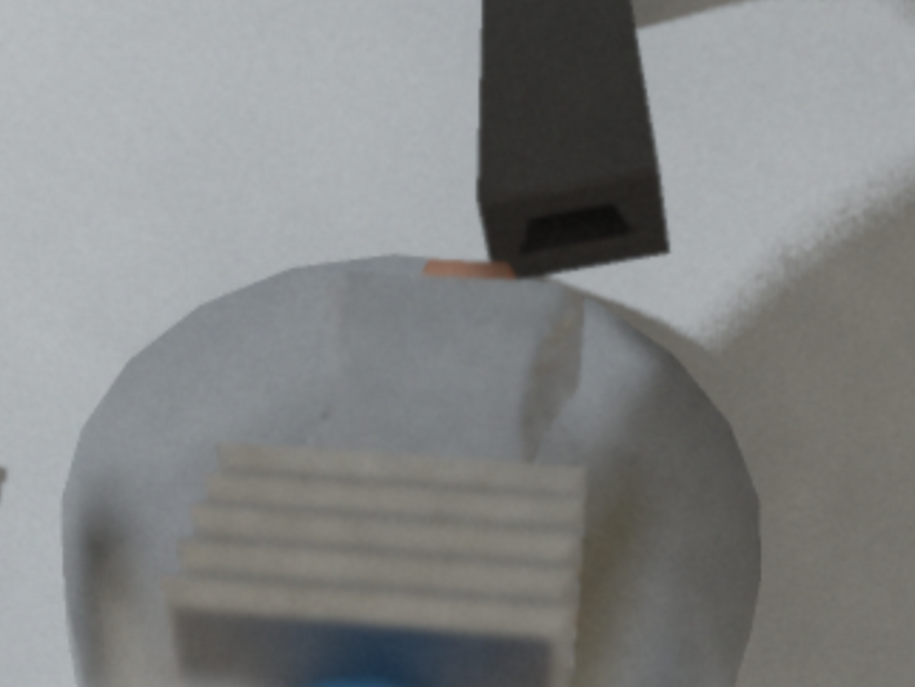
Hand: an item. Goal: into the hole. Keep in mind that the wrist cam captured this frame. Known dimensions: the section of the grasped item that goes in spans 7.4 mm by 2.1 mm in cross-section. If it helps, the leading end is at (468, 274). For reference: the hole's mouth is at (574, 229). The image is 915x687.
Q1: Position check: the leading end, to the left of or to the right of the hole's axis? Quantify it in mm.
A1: Left, 7 mm

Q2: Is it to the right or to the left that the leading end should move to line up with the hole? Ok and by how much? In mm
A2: Right, 7 mm

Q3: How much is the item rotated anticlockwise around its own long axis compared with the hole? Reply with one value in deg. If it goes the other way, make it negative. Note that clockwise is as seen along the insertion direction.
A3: -12

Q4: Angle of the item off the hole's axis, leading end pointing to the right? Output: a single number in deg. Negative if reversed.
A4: 5

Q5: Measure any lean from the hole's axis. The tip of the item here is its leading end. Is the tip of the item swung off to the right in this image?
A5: Yes.

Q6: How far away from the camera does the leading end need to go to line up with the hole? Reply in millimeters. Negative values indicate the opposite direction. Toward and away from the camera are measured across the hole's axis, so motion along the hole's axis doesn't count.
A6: -1

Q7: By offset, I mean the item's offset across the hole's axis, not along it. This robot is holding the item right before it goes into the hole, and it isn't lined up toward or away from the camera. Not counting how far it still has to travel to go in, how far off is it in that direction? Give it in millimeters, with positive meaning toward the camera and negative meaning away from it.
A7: -1 mm
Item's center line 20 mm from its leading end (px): (430, 440)
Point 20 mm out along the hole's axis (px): (585, 384)
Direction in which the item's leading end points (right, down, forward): [0.14, -0.65, 0.74]
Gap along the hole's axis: 4 mm
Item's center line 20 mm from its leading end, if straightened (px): (463, 439)
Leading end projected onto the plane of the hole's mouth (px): (469, 247)
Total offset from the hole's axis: 7 mm
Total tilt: 5°
